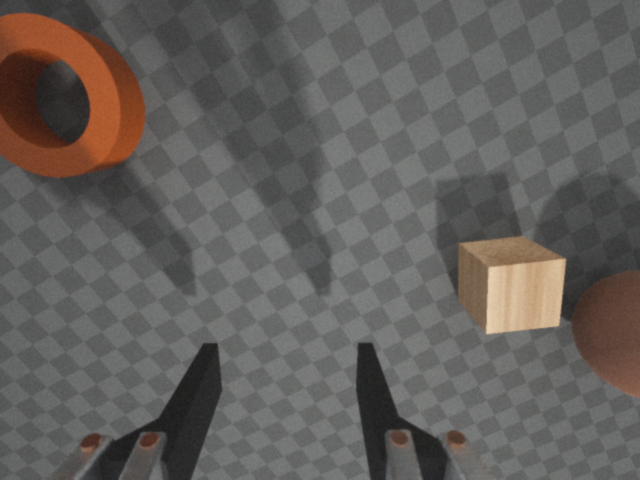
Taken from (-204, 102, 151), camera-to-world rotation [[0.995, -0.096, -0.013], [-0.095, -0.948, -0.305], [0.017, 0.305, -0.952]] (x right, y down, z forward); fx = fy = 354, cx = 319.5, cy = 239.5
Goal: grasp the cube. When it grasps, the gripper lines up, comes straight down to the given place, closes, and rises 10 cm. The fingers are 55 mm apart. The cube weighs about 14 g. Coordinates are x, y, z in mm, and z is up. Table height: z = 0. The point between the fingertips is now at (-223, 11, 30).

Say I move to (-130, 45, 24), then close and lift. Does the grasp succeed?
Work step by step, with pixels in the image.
Open fingertips: (447, 261) and (588, 261)
Their height above the table: 24 mm
Way in: clear.
The fingers overlap it by 5 mm from their tips.
Width at the pads: 29 mm
Once gripped, the pads press on it head-on.
Weight: about 14 g
Center of mass: (505, 282), 9 mm horizontally from the middle of where it's gripped
The pads can hold that.
Answer: Yes.
